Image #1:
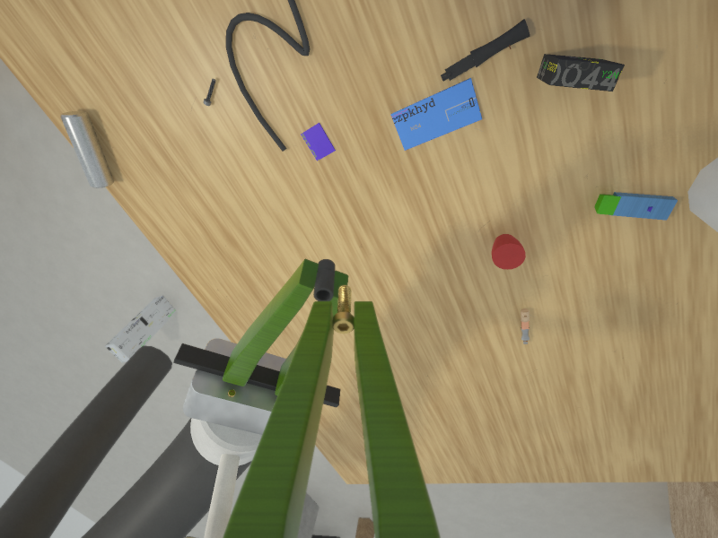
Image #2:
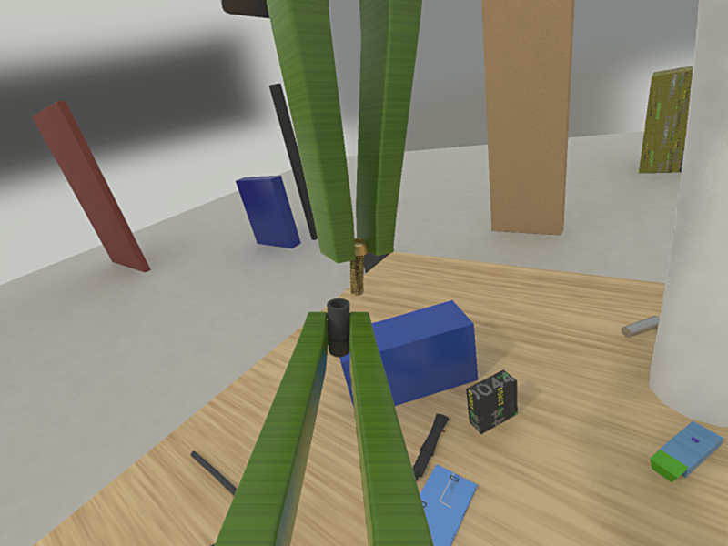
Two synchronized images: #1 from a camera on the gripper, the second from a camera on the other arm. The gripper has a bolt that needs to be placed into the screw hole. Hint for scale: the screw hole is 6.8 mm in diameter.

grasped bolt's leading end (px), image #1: x=345, y=289
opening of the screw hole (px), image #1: x=323, y=295
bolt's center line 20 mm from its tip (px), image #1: x=343, y=321
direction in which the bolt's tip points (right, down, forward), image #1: [0.02, -0.61, 0.79]
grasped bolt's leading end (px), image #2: x=356, y=292
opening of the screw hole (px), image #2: x=338, y=303
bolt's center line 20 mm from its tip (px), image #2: x=356, y=249
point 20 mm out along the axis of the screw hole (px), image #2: x=337, y=258
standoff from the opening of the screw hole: 0.6 mm
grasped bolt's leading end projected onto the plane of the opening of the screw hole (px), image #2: x=356, y=294
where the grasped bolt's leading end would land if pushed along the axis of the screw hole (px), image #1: x=345, y=288

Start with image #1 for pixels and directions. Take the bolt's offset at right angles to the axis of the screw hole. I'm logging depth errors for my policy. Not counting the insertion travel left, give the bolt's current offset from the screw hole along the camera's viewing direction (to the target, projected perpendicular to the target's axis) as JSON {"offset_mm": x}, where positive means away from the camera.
{"offset_mm": -5.1}

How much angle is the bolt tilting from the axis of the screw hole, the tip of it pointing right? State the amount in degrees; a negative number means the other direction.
0.5

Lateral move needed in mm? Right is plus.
-10.1 mm

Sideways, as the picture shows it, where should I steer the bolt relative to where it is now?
Further left
